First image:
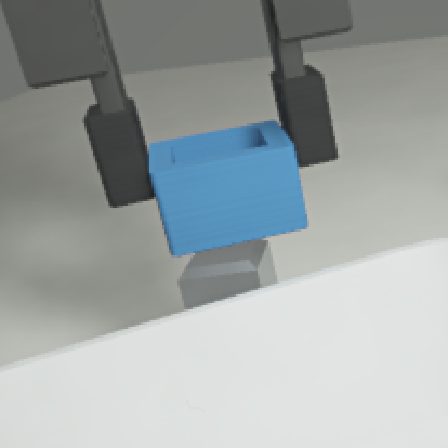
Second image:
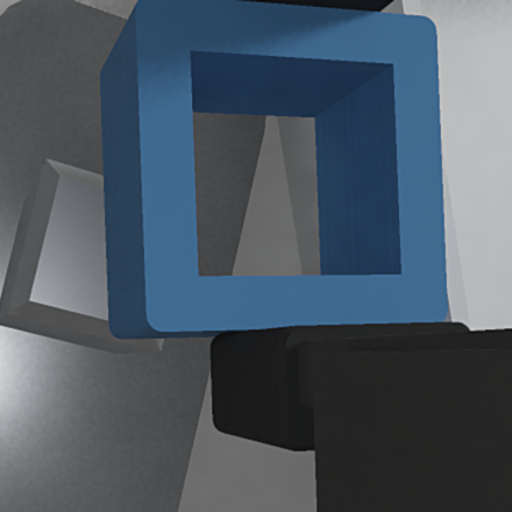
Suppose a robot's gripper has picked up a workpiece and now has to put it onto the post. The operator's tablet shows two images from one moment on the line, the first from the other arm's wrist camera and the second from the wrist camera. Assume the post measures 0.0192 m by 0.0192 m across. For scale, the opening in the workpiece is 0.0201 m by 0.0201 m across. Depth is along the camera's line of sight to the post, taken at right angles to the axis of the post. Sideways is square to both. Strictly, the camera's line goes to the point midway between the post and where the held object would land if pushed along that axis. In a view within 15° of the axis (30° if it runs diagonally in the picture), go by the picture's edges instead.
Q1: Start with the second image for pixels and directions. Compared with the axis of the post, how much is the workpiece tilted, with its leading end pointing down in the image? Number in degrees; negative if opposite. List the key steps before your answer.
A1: Leading end at [235, 203]
10 mm back along its center line: [266, 185]
If it were straight, that would be at [266, 186]
The difference has a component of 1.0 px up in the image
At about 9.99 px/mm, that's 1.0 / 9.99 = 0.1 mm
Its rear end leans asin(0.1 / 10) = 1° that way, so its leading end points down in the image
Answer: 1

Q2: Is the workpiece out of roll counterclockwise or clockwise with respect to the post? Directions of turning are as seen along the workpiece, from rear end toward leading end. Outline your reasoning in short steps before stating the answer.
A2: Across its leading end, its midline runs from [230, 71] to [240, 336]
Matched to the post, that would run from [263, 77] to [206, 332]
So it's rolled about 15° counterclockwise
Answer: Counterclockwise

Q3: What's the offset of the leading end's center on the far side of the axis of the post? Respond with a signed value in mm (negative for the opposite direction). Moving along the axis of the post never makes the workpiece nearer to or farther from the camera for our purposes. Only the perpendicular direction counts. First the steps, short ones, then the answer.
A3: The second image: leading end at [235, 203], post at [107, 254]
The first image: leading end at [235, 222], post at [223, 252]
Let g be the gap along the axis, d the offset away from the second image's camera, and s the offset downward in the second image
s ≈ 2.3 mm
In the second image it looks 15.1 mm out along the axis: 0.21 g + 0.98 d - 0.05 s = 15.1
In the first image it looks 6.0 mm out along the axis: 0.94 g - 0.29 d - 0.16 s = 6.0
Solving: g = 10.8 mm, d = 13.2 mm
Answer: 13.2

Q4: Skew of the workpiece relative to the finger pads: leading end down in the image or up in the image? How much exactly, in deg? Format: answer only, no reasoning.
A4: Down, 1°
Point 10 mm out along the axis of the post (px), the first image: [213, 214]
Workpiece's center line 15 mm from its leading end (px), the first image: [221, 159]
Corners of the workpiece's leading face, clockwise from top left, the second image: [98, 63], [351, 78], [361, 333], [108, 340]
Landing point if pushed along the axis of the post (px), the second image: [207, 218]
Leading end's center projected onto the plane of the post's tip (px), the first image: [246, 265]
